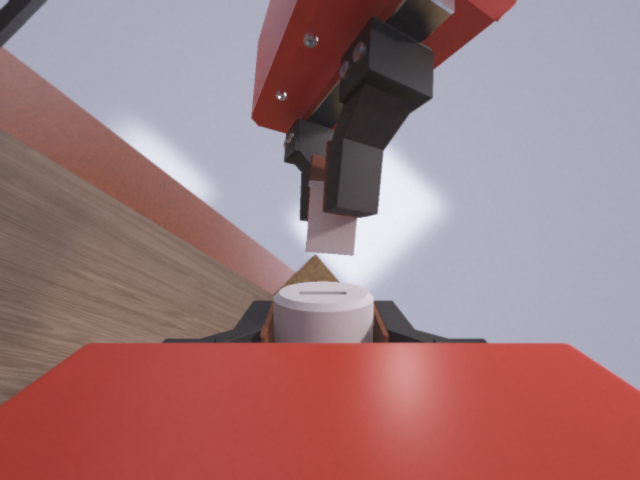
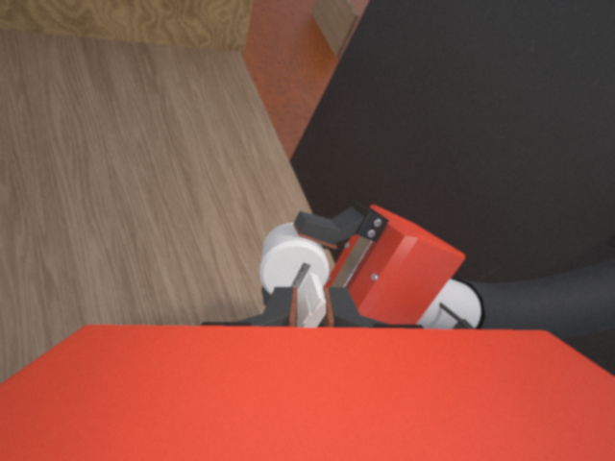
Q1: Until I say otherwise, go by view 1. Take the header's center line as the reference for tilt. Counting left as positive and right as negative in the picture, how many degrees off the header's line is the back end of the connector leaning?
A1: -5°

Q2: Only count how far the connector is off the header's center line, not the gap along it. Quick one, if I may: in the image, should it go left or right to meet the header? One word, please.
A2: left
